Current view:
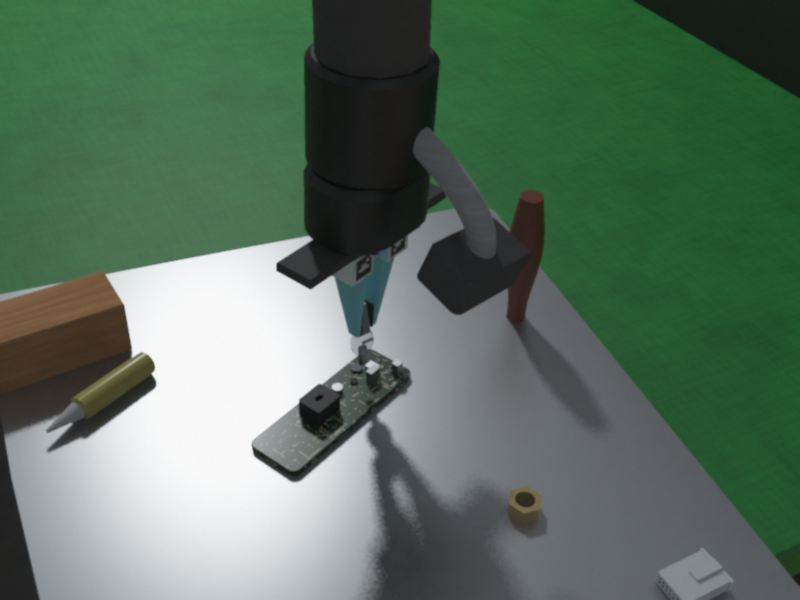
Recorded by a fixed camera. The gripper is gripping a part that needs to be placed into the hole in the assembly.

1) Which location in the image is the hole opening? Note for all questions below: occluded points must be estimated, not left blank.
(319, 397)
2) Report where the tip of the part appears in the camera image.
(363, 363)
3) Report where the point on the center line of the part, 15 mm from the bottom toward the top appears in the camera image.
(362, 343)
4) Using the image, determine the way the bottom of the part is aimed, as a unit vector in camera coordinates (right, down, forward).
[0.01, 0.77, 0.63]
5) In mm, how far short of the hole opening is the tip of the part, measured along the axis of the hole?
4.9 mm
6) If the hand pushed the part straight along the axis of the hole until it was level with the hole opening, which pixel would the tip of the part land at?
(363, 369)
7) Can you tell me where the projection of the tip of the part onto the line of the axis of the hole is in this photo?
(318, 391)
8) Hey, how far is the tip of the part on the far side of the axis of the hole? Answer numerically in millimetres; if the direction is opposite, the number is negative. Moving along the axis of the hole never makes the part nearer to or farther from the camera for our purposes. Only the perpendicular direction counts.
22.7
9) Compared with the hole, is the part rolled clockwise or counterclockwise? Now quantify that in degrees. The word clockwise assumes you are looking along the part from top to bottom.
Can't tell exactly from this view: somewhere between 36° clockwise and 1° clockwise. I'd look again from closer, or from another side.
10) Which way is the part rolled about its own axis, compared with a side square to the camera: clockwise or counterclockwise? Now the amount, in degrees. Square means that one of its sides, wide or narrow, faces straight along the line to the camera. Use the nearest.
Hard to tell from this view: probably between 12° counterclockwise and 47° counterclockwise. A closer look or another angle would help.
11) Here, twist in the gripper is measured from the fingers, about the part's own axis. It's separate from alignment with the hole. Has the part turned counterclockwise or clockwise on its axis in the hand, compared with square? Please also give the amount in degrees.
Hard to tell from this view: probably between 33° clockwise and 2° counterclockwise. I'd look again from closer, or from another side.
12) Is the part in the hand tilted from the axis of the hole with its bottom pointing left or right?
right
